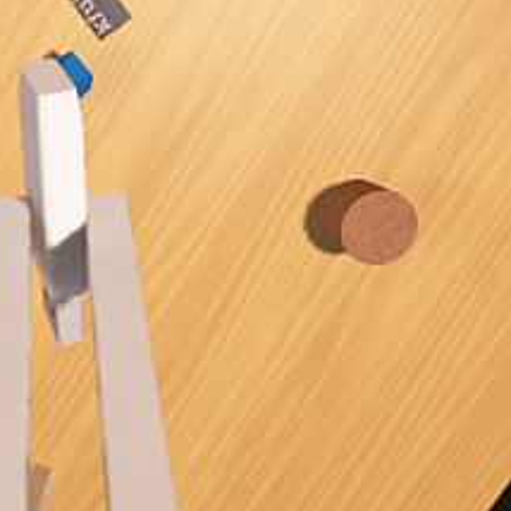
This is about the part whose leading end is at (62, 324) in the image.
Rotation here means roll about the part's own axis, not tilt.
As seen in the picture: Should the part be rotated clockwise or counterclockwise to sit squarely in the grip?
clockwise

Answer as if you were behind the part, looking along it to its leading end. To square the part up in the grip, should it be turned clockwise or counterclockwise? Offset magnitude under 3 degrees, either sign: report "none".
clockwise

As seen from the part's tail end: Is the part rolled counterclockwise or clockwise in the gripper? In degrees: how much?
14 degrees counterclockwise
